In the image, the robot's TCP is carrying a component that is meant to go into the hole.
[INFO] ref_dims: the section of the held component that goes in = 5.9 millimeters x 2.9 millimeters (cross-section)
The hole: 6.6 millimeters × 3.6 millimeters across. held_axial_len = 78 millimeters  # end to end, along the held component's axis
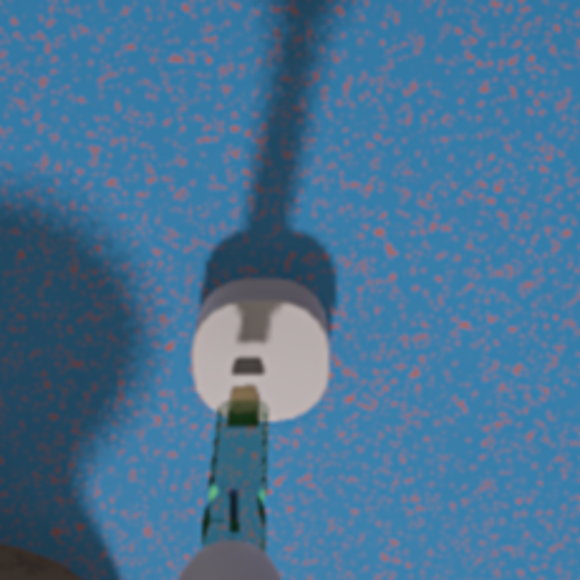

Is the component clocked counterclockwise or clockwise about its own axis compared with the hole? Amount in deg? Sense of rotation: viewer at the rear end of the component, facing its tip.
0°
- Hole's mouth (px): (248, 366)
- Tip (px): (244, 391)
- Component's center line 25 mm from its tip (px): (239, 457)
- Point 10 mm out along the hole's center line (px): (246, 388)
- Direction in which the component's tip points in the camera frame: [-0.04, -0.29, 0.95]
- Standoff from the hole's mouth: 8.9 mm
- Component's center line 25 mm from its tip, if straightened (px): (239, 457)
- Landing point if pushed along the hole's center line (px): (246, 372)
